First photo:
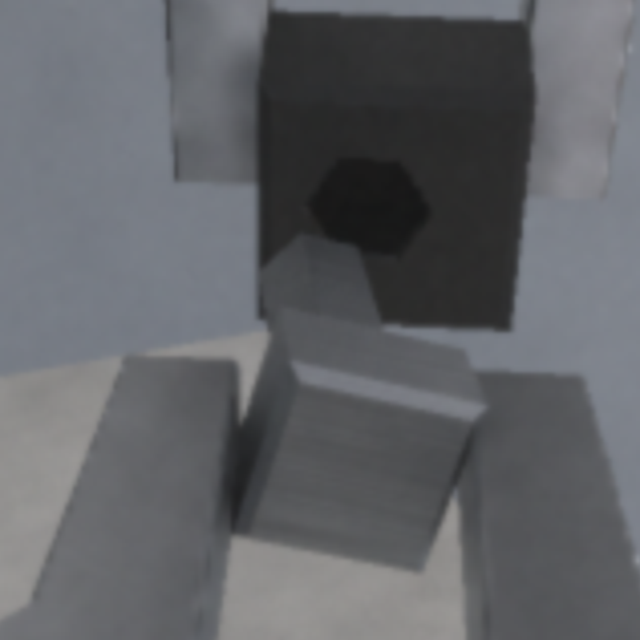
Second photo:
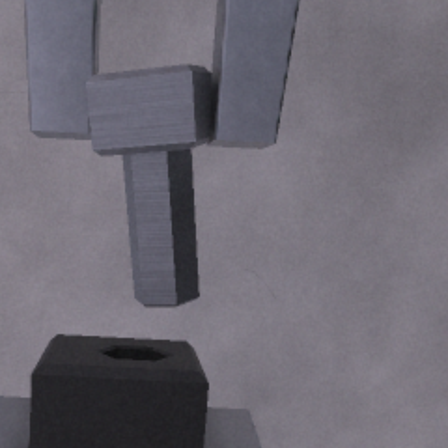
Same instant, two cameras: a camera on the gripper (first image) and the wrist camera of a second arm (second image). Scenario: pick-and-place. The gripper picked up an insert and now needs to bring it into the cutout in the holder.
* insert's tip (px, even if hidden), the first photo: [314, 283]
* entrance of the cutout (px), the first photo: [367, 210]
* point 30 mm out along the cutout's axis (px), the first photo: [361, 384]
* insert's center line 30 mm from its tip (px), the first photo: [351, 443]
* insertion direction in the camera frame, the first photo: [0.04, -0.53, 0.85]
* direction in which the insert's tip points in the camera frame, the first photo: [-0.10, -0.43, 0.90]
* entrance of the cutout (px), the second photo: [135, 352]
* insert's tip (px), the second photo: [166, 299]
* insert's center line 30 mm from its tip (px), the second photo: [153, 107]
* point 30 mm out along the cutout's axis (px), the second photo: [146, 161]
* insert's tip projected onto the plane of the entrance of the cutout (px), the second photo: [163, 349]
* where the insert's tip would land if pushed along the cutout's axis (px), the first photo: [317, 239]
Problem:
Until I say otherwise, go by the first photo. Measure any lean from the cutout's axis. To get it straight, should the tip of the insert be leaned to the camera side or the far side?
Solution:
Lean it 7° to the camera side.
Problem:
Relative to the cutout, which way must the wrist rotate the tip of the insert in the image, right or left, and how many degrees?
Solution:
Right, 8 degrees
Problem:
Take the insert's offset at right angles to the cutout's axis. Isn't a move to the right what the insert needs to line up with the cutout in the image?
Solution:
Yes
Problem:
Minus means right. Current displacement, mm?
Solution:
4.7 mm
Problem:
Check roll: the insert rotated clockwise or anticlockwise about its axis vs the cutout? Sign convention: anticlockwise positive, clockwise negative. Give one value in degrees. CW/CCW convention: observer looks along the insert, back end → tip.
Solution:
-16
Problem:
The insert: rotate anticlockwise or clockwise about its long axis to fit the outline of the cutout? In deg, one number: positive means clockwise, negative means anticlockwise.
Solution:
-16
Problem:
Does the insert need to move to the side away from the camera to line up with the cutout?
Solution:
No
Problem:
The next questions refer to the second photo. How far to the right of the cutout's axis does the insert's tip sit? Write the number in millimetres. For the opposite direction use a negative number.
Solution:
4.7
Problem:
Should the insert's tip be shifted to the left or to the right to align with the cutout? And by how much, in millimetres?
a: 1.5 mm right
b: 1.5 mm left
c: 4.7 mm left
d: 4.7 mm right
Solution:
c
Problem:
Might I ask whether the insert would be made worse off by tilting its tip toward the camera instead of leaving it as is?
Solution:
No
